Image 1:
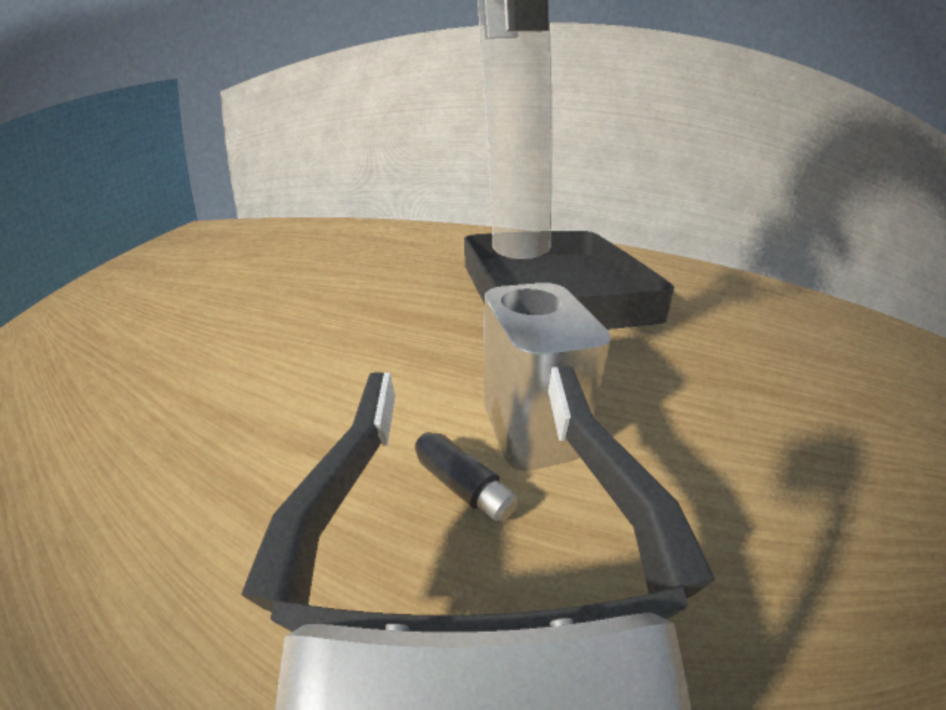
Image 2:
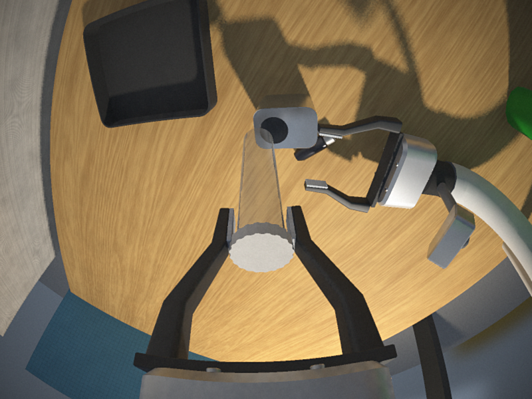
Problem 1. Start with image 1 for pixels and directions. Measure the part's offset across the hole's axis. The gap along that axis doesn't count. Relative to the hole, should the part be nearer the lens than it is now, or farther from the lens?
Nearer
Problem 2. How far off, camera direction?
12 mm too far from the camera.
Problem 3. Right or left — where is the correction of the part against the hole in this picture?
Right
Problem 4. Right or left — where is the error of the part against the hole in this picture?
Left
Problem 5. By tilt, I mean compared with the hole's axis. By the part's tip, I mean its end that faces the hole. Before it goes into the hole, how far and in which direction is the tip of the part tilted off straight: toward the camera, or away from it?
8.7° away from the camera
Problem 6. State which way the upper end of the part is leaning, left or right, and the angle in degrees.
Left, 2.4 degrees
